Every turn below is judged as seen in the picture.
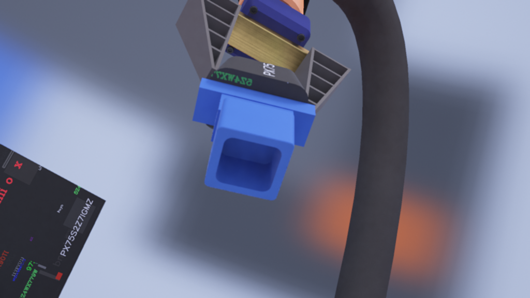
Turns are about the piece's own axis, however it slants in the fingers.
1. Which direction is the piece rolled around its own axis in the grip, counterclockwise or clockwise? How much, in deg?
16° counterclockwise
